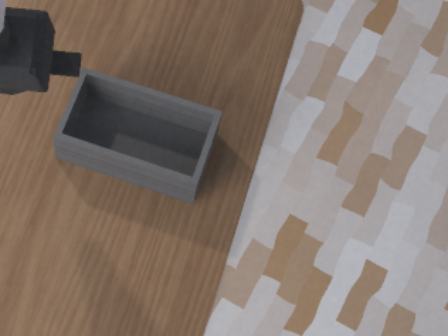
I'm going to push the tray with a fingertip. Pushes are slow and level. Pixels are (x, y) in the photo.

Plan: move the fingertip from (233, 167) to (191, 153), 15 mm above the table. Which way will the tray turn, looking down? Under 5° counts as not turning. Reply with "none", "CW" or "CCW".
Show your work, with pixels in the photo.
In the photo, it goes mostly left.
The center of mass is at (137, 137).
The push's line passes through the center of mass.
Pushing left, through the center of mass, slides it with almost no turn.
Answer: none
